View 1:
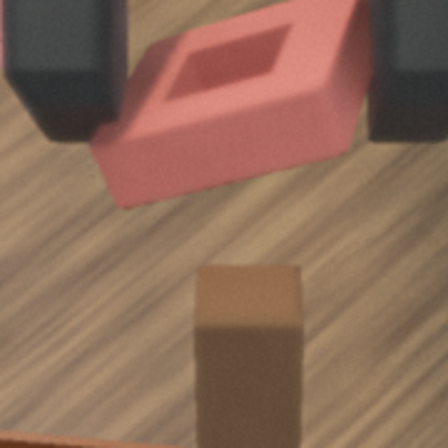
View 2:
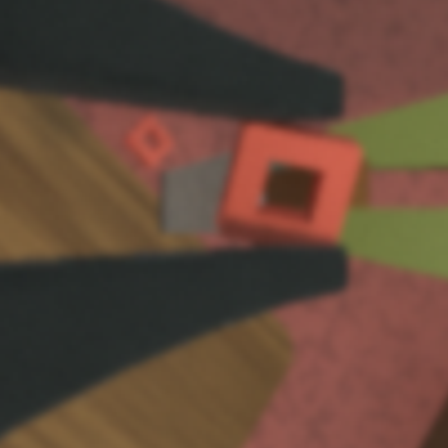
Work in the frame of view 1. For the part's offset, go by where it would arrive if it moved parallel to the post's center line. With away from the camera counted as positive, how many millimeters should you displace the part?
-10 mm

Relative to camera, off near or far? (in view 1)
Far

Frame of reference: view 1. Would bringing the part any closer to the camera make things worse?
No

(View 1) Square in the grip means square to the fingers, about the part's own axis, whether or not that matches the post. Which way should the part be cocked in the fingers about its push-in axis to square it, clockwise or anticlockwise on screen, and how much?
anticlockwise, 12°

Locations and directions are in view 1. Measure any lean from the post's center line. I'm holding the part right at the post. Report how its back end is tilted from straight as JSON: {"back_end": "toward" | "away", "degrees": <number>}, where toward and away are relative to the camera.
{"back_end": "away", "degrees": 4}

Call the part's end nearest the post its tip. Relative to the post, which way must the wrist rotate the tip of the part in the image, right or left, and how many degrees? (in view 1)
Left, 21 degrees

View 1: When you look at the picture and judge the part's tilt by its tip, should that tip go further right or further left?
The tip should go further left.

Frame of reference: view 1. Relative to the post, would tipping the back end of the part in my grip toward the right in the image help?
Yes

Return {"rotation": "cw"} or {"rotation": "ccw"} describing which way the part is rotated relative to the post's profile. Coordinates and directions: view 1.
{"rotation": "cw"}

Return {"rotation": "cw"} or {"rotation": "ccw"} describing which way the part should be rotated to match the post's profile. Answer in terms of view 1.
{"rotation": "ccw"}
